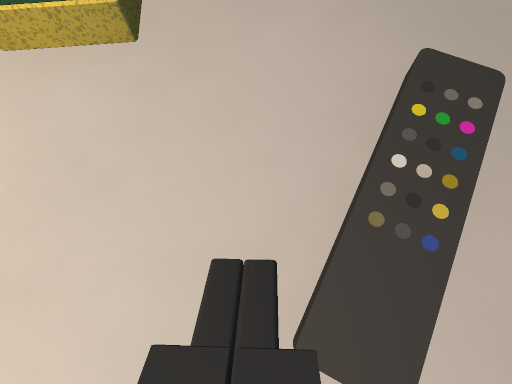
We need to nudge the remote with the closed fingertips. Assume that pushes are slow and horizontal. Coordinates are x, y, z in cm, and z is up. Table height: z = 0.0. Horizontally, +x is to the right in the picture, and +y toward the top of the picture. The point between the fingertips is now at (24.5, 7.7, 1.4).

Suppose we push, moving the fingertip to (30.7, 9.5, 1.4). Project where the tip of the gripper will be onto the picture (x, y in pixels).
(383, 233)

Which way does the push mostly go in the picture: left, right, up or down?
right

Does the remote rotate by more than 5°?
Yes
